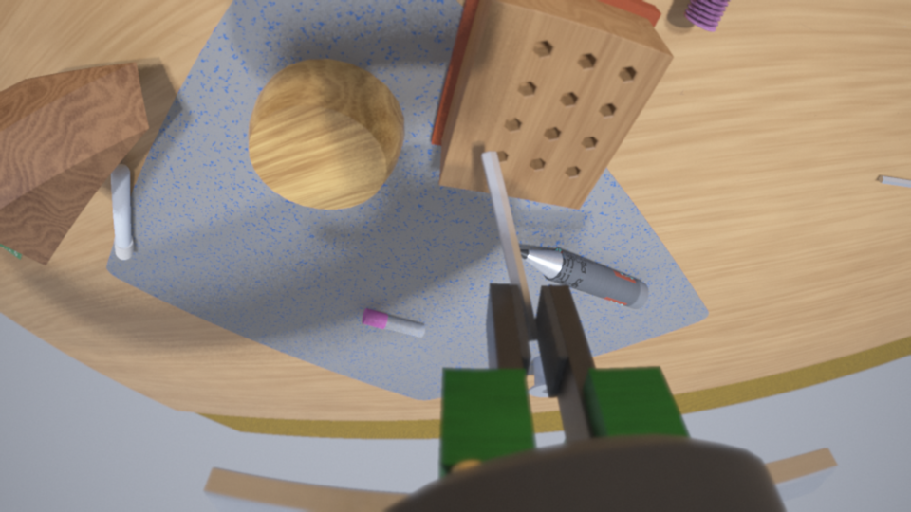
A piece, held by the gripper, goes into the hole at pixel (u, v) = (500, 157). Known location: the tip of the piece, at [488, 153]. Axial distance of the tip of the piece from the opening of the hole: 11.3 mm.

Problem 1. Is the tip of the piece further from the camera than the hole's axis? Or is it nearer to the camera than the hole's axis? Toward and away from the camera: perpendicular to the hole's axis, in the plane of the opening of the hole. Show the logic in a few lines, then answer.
Leading end at [488, 153], hole at [500, 157]
Gap along the axis ≈ 11.3 mm
Pushed straight in, it lands at [487, 128]
Its miss has a component of 29.4 px nearer to the camera
Scale that way ≈ 2.42 px/mm
Offset = 29.4 / 2.42 = 12.1 mm
Answer: nearer

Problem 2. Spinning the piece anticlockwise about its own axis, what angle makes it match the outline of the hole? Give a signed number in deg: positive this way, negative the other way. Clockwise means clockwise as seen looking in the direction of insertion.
-11

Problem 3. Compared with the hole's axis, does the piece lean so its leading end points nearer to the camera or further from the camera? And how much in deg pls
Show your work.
If it were straight, the piece would be seen about 42° from end-on
It's seen about 71° from end-on
Its back end leans 71 - 42 = 29° further from the camera, so its leading end points nearer to the camera
Answer: nearer, 29°

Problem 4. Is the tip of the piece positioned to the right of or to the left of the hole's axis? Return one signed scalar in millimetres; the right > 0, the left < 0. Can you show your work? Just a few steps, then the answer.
Leading end at [488, 153], hole at [500, 157]
Gap along the axis ≈ 11.3 mm
Pushed straight in, it lands at [487, 128]
Its miss has a component of 11.3 px to the left
Scale that way ≈ 3.24 px/mm
Offset = 11.3 / 3.24 = 3.5 mm
Answer: -3.5

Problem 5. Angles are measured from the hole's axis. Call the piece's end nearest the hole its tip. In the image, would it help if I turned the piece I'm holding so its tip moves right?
Yes
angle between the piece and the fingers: 53°
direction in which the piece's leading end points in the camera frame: [-0.21, -0.97, 0.12]
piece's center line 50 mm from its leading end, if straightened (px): [493, 313]
